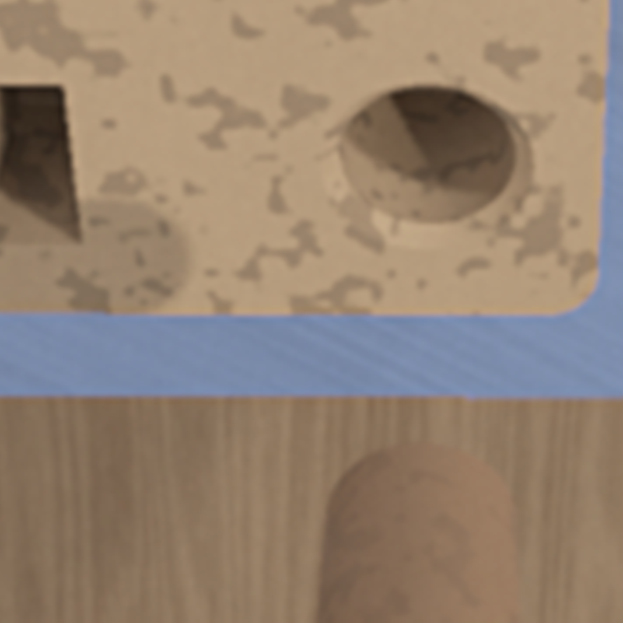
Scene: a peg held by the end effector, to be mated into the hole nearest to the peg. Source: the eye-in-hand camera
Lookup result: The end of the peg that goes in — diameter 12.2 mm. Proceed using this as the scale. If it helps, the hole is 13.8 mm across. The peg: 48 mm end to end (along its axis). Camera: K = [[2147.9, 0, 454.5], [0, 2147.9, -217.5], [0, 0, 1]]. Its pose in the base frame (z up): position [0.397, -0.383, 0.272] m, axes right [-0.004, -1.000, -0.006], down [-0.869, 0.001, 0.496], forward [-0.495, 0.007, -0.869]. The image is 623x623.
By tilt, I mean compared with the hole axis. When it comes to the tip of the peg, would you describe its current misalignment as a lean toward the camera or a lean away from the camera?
Away
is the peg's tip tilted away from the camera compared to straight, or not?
yes
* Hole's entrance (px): [427, 167]
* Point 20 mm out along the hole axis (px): [422, 354]
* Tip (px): [420, 521]
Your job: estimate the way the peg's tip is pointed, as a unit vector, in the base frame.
[-0.15, 0.01, -0.99]
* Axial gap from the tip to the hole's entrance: 0.034 m
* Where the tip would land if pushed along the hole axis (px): [429, 170]
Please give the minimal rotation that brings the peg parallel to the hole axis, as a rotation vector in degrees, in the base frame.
[0, -9, 0]
